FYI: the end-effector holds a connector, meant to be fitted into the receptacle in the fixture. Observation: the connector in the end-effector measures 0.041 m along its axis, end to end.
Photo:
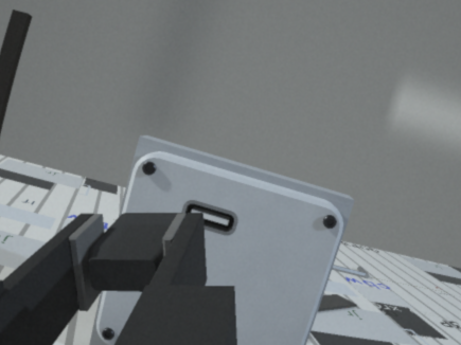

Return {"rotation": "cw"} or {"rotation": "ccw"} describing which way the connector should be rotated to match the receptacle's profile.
{"rotation": "cw"}

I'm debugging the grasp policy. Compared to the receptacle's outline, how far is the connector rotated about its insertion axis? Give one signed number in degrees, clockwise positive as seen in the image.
-18°

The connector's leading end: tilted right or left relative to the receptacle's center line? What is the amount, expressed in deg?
2° right

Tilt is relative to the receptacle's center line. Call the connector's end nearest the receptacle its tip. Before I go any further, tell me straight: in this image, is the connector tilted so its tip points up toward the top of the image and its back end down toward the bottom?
Yes

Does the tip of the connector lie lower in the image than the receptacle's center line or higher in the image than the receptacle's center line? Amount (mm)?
3 mm higher
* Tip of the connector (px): (159, 221)
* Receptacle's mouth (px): (209, 217)
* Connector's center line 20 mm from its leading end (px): (143, 244)
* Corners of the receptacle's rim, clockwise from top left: (188, 201), (235, 216), (230, 233), (183, 219)
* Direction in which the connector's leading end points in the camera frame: [0.00, -0.23, 0.97]
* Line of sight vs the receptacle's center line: 11°
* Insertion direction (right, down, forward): [-0.02, -0.12, 0.99]

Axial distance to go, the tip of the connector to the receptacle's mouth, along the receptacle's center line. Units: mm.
Can't tell exactly from nearly end-on: roughly 14 to 33 mm. A side view would help.
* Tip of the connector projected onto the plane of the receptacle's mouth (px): (171, 208)
